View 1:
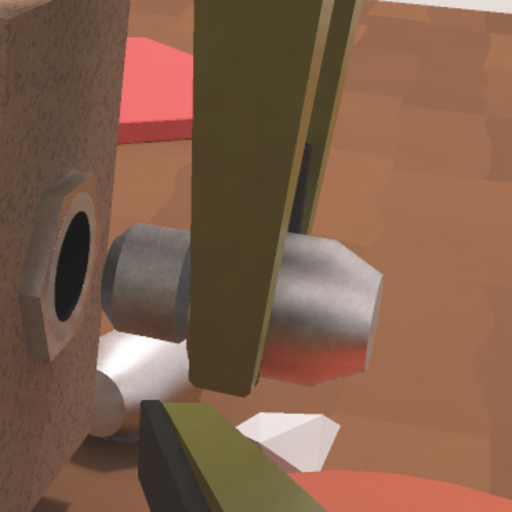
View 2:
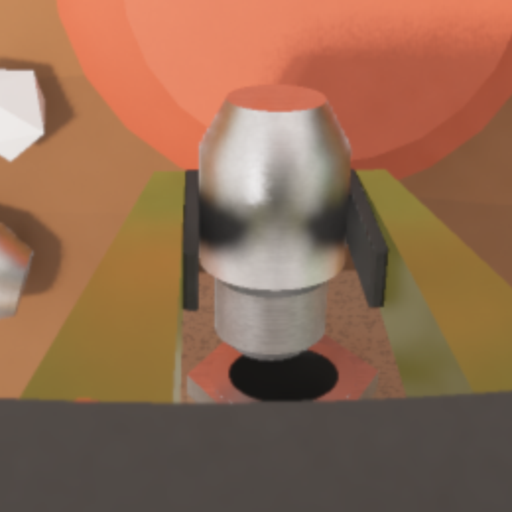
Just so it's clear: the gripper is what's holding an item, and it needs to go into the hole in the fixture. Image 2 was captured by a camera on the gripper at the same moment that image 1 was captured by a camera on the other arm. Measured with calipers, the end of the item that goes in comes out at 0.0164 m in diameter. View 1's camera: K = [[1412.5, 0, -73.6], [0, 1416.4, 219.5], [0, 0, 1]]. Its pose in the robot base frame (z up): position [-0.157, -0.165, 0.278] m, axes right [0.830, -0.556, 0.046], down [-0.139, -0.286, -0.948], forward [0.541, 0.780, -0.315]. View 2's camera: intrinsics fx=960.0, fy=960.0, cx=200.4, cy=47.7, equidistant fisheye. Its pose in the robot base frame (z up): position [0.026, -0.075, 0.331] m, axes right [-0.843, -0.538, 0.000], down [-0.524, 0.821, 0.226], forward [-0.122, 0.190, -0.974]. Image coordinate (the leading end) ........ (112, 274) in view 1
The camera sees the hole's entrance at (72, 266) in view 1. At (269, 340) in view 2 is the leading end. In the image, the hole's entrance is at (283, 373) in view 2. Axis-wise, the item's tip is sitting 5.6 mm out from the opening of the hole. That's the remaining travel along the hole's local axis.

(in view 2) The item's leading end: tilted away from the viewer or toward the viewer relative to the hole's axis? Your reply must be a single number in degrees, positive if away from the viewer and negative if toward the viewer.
0

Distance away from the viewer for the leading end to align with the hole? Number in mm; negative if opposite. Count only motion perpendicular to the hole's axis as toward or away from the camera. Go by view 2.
-1

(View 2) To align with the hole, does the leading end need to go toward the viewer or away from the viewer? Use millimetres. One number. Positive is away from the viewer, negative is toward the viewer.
-1
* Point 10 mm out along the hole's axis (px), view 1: (137, 278)
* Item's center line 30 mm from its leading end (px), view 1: (317, 312)
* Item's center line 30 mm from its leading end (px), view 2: (275, 152)
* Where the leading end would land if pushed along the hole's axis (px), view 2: (268, 371)
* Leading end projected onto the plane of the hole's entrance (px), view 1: (76, 267)
